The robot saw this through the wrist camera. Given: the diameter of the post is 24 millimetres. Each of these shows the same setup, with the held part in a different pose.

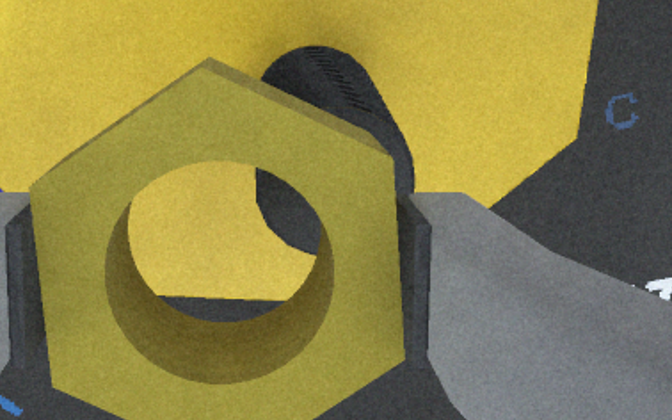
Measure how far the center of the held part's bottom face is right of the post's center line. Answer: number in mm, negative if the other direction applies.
-15.7
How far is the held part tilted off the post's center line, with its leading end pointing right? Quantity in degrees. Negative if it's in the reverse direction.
-1

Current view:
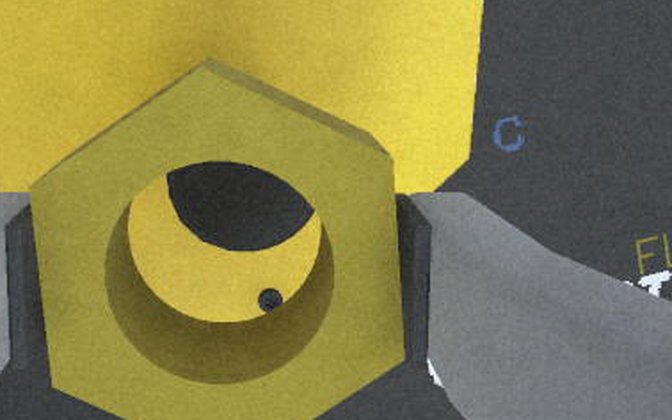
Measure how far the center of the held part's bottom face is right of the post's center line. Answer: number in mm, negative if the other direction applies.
-5.3
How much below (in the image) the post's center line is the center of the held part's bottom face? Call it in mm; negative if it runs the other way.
3.4
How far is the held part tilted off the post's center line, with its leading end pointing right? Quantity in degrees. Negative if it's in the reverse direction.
7
